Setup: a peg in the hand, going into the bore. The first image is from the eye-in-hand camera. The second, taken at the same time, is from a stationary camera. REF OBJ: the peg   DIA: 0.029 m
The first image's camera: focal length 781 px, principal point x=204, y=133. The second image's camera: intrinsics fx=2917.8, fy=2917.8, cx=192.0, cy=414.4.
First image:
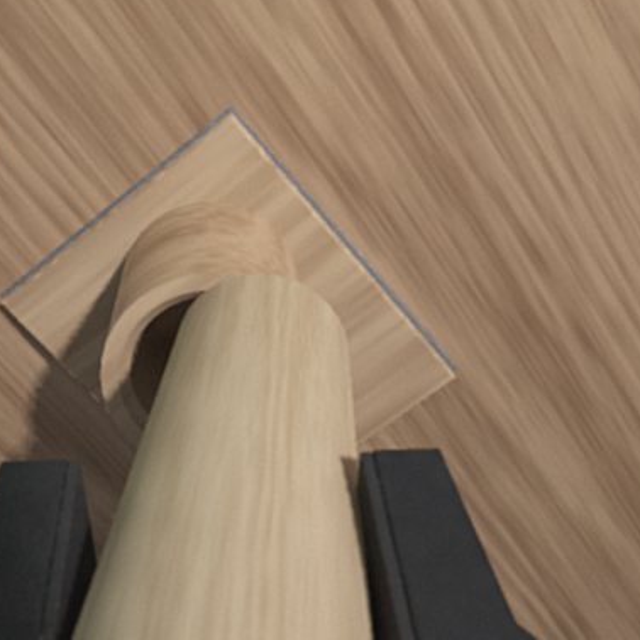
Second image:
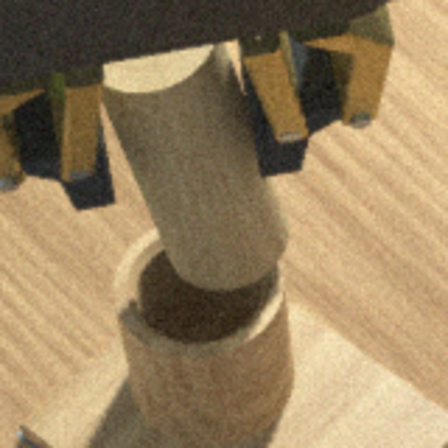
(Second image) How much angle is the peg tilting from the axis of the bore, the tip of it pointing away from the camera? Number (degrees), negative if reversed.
1
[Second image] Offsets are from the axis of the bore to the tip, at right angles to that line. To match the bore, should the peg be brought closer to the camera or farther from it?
Closer
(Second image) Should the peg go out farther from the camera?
No
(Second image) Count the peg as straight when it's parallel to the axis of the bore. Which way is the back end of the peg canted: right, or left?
It's canted left.
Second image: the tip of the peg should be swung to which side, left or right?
left
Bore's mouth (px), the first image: x=211, y=376
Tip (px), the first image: x=262, y=352
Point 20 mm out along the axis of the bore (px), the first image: x=213, y=446
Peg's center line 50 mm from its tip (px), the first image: x=231, y=590
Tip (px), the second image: x=228, y=237
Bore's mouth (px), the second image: x=198, y=285
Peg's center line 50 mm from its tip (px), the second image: x=178, y=109
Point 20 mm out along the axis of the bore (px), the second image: x=190, y=234
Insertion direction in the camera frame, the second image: [0.09, 0.54, 0.84]
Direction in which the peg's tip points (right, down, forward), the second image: [0.23, 0.50, 0.83]
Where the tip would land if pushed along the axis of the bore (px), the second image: x=230, y=251
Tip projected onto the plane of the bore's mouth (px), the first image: x=259, y=336
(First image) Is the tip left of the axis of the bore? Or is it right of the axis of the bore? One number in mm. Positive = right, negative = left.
9.1
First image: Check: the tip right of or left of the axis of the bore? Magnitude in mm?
Right, 9.1 mm
